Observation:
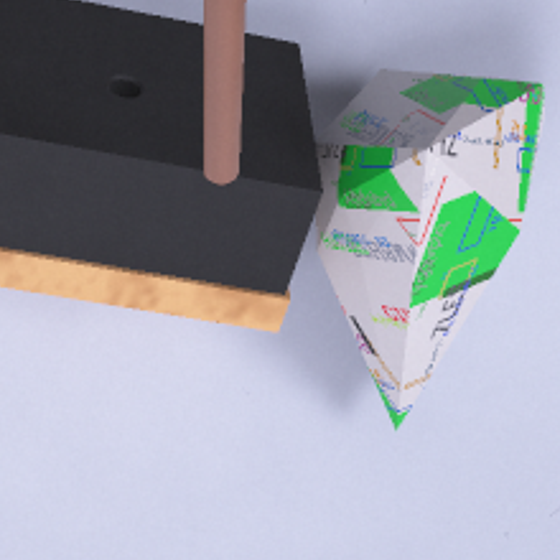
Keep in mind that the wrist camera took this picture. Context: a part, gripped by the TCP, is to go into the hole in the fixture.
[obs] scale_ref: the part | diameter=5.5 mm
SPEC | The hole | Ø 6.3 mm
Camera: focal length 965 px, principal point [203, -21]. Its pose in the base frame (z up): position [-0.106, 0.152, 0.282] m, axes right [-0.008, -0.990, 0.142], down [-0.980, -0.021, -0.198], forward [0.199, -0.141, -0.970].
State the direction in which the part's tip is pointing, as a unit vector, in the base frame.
[-0.61, -0.11, -0.79]
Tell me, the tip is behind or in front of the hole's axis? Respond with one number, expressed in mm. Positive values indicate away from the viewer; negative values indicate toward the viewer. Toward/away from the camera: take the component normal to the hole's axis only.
-38.9
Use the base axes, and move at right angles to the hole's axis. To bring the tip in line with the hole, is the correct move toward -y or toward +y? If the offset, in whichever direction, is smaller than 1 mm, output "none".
+y
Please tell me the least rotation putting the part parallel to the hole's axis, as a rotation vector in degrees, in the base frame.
[10, 12, -9]
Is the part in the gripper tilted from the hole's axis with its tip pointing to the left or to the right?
right
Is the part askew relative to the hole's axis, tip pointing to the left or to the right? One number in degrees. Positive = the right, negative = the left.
+11
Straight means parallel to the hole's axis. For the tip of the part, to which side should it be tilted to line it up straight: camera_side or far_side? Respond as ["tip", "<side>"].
["tip", "camera_side"]
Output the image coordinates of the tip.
[221, 169]
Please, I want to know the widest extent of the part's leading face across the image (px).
36
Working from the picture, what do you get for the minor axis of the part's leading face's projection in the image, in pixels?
29
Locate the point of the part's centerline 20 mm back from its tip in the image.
[223, 80]
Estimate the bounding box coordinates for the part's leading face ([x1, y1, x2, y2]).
[203, 155, 239, 184]
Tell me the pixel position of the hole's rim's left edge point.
[109, 82]
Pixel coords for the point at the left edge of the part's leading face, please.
[203, 167]
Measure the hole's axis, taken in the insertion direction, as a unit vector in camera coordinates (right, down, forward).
[-0.22, 0.86, 0.46]
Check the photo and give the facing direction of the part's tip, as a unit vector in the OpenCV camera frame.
[0.00, 0.75, 0.66]
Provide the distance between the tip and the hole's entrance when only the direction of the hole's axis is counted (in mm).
16.4
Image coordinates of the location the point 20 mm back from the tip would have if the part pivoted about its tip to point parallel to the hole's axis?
[253, 62]
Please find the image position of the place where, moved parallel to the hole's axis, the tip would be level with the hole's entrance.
[197, 247]
